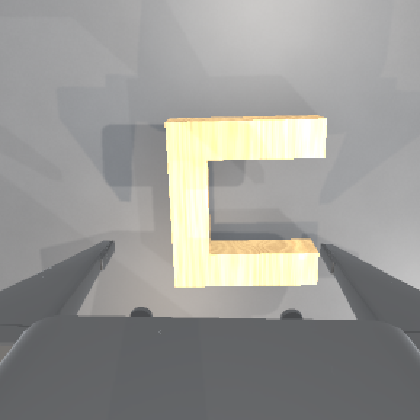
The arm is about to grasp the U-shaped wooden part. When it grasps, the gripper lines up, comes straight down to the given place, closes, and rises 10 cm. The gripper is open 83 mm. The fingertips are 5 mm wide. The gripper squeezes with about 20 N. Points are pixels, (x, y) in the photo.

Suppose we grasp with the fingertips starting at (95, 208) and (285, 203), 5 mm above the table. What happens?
It's held firmly, and lifts cleanly.
